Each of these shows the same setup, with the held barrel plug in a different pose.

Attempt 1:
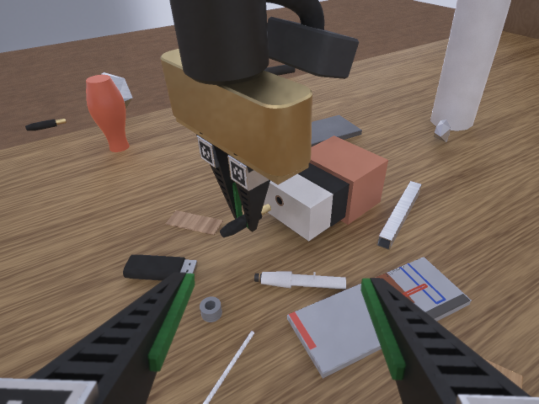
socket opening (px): [279, 200]

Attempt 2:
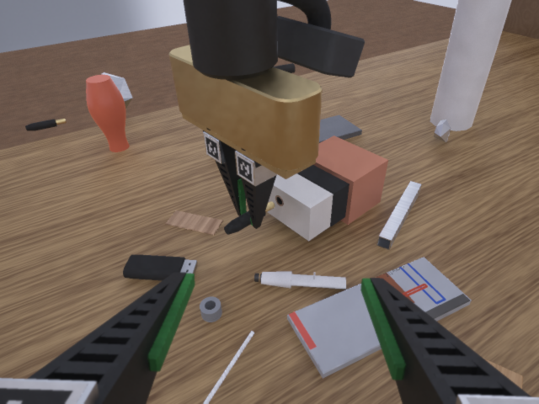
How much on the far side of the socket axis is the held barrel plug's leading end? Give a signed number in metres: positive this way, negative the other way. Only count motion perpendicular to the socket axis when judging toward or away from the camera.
0.000
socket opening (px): [279, 200]

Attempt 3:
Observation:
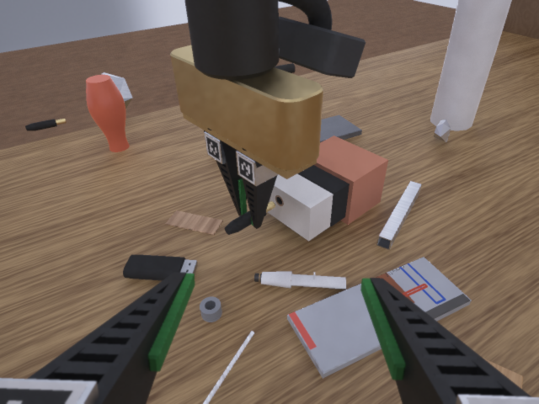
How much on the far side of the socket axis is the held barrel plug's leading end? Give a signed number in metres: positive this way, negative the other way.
0.000
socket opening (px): [279, 200]

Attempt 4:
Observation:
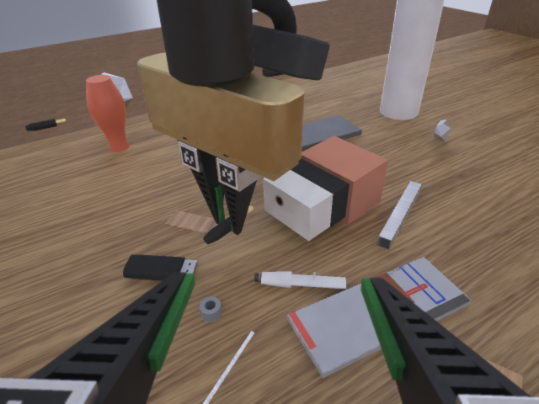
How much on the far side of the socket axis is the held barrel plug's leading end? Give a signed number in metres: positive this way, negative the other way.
0.005
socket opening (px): [279, 200]
